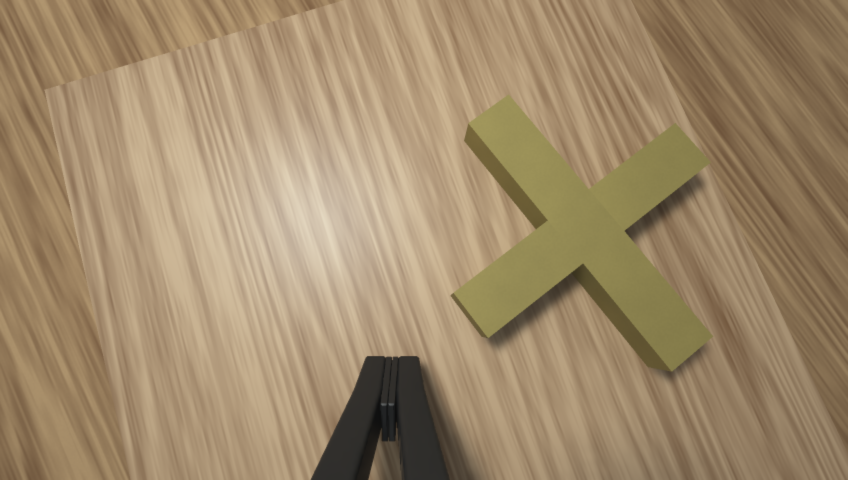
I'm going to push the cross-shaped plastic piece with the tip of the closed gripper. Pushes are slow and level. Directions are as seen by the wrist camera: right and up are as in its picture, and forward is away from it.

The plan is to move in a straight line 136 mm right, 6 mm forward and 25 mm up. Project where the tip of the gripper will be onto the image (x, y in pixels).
(736, 306)

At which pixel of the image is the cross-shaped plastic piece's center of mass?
(578, 230)

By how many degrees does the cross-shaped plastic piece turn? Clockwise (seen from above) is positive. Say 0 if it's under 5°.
-32
